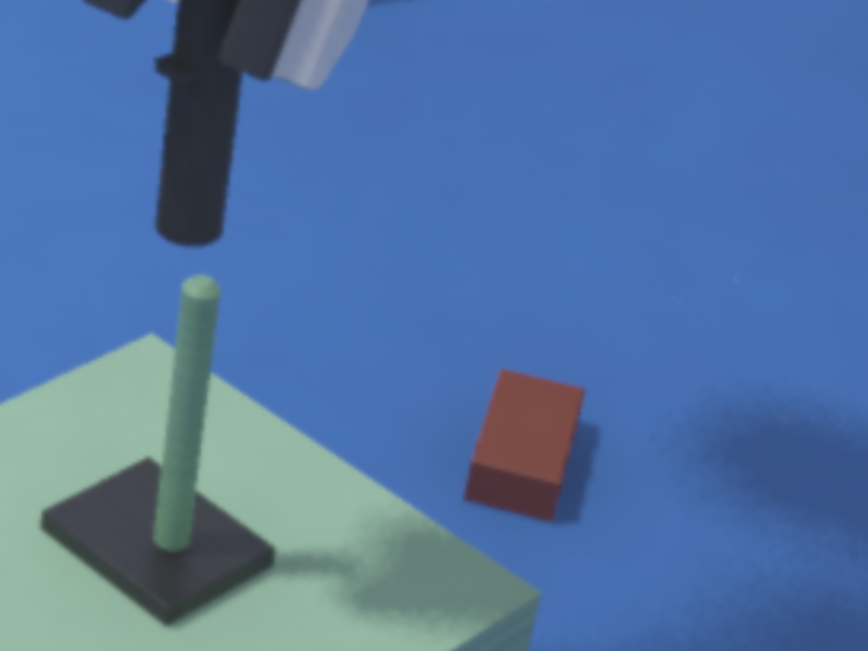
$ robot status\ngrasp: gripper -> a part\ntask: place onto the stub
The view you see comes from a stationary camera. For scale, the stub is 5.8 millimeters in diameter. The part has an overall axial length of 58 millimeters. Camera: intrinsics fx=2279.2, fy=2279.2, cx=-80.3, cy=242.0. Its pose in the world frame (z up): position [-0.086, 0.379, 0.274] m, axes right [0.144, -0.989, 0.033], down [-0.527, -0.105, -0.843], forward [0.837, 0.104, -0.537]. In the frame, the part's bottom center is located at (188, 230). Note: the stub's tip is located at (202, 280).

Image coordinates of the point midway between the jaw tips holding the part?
(198, 9)

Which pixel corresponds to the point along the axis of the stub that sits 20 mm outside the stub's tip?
(216, 165)

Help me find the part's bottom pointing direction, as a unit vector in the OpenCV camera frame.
[-0.03, 0.84, 0.54]

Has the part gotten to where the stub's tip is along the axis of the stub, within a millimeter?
no

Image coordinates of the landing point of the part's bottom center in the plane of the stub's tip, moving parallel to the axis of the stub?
(179, 309)

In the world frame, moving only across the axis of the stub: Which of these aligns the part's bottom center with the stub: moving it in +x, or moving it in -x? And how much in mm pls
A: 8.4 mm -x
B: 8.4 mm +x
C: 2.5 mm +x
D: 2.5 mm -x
B

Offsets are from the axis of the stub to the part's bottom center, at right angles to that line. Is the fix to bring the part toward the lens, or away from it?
Away from the lens, 8.4 mm.

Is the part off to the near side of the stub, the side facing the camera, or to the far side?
near

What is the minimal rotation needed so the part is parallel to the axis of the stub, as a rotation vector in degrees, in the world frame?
[0, 0, 0]

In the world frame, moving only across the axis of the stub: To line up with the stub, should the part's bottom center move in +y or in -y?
-y

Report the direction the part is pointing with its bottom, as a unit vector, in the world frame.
[0.00, 0.00, -1.00]

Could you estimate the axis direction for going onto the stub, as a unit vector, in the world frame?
[0.00, 0.00, -1.00]

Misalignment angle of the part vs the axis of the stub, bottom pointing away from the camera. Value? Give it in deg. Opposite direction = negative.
0

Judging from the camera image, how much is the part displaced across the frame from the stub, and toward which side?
2.8 mm toward the left

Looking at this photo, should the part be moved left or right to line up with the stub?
It should be moved right.
